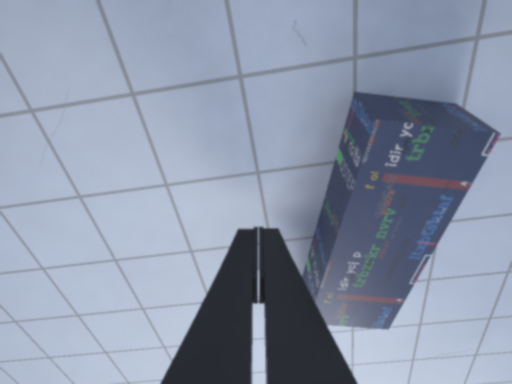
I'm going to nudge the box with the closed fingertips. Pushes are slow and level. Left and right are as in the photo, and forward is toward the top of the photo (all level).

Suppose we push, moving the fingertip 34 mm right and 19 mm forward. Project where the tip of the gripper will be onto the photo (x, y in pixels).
(365, 195)

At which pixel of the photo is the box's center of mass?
(373, 226)

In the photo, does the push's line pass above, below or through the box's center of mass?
Above it

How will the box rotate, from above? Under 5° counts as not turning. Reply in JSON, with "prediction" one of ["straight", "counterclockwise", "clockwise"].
{"prediction": "clockwise"}

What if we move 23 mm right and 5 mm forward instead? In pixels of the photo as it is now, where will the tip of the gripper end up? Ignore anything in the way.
(325, 229)
